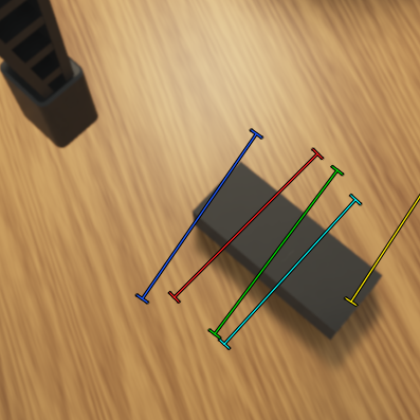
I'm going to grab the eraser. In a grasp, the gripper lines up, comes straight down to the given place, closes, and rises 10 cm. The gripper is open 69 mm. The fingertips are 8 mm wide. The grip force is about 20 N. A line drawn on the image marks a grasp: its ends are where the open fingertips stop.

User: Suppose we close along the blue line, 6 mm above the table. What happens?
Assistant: It's held firmly, and lifts cleanly.
